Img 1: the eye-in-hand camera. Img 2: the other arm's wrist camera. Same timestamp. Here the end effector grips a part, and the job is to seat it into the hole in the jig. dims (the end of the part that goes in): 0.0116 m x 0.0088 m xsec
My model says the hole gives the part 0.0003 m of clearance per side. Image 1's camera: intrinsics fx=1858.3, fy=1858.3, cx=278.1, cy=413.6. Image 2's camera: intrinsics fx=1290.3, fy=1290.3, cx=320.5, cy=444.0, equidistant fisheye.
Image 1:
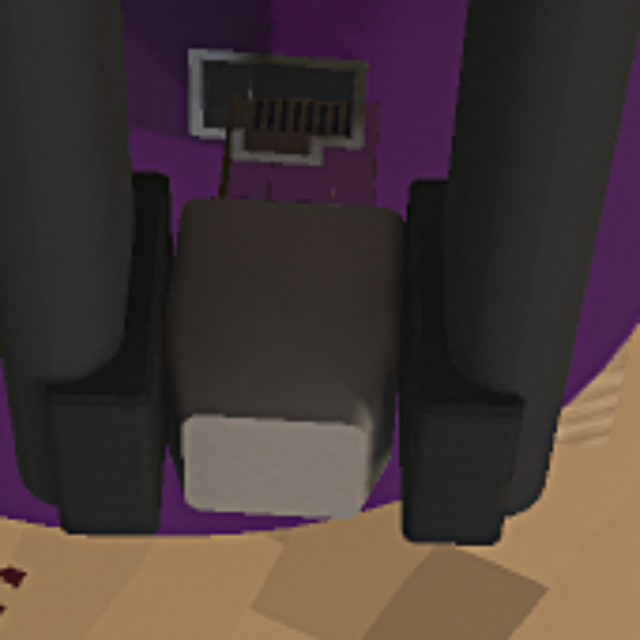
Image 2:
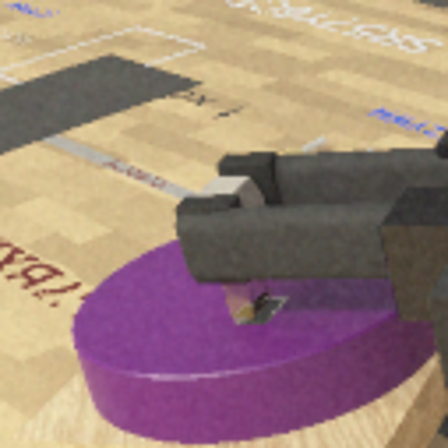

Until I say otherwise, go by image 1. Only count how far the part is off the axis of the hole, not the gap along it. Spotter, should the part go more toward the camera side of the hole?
Yes

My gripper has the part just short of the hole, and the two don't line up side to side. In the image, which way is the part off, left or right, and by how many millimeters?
Right, 2.4 mm
